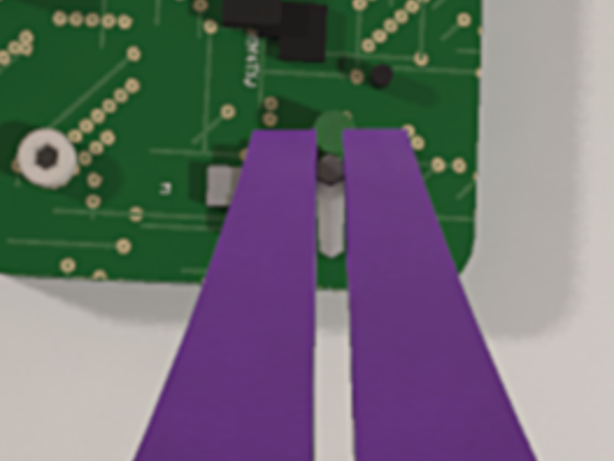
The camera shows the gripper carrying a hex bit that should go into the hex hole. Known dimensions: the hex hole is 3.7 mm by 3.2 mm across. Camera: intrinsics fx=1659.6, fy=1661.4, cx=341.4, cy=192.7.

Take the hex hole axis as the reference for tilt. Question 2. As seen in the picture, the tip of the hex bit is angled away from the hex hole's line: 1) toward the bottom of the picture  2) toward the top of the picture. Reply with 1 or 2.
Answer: 1
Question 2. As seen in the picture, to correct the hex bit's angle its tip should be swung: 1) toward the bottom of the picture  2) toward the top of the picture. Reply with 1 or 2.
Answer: 2
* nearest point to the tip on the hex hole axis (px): (13, 118)
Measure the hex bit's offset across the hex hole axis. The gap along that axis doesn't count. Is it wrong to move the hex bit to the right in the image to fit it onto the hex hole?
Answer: Yes
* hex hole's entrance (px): (45, 156)
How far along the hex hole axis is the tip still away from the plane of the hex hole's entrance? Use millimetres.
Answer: Unclear when looking along the axis: roughly 32 to 56 mm. A look from the side would settle it.
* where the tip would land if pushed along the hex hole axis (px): (311, 261)
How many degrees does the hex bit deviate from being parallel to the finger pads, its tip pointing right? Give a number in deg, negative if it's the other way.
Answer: 0
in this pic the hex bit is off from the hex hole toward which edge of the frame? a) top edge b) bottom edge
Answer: b
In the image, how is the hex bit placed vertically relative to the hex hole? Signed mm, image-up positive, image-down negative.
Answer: -14.3 mm
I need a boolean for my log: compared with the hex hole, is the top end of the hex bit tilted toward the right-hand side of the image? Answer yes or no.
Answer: no
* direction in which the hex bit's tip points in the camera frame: [0.00, 0.21, 0.98]
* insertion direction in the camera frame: [-0.08, 0.09, 0.99]
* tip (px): (331, 244)
